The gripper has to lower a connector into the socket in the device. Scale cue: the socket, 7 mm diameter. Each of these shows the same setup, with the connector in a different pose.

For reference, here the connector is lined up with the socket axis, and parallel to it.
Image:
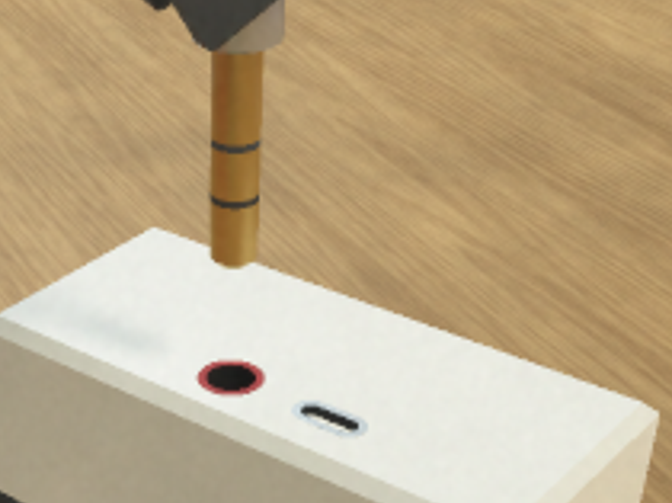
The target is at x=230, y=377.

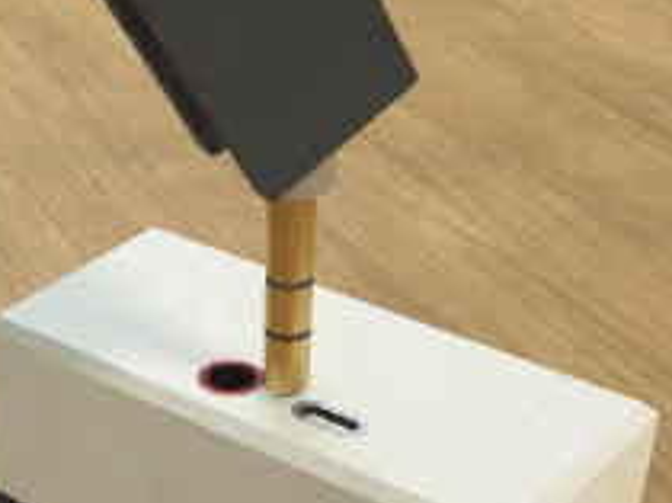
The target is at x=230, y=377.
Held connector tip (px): x=286, y=388
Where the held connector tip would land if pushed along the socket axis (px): x=285, y=391

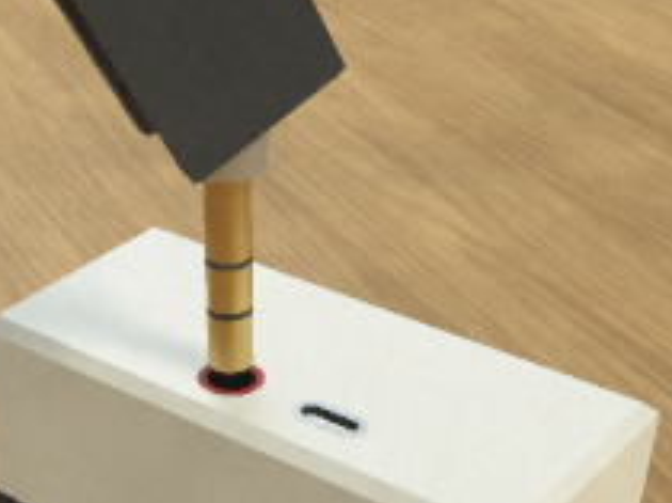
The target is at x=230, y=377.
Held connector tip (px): x=231, y=366
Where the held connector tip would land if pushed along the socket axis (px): x=230, y=372
